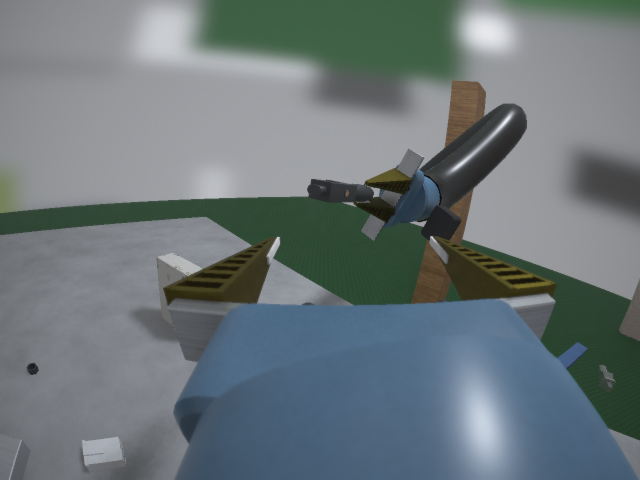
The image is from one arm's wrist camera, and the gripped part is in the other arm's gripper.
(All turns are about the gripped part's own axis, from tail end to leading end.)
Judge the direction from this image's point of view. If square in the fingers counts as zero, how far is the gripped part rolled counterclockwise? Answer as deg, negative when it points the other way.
20.5
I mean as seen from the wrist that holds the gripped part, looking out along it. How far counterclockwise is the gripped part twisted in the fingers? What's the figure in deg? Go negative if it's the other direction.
-20.5
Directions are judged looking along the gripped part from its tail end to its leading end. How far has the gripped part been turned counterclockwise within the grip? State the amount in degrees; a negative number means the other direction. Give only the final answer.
-20.5
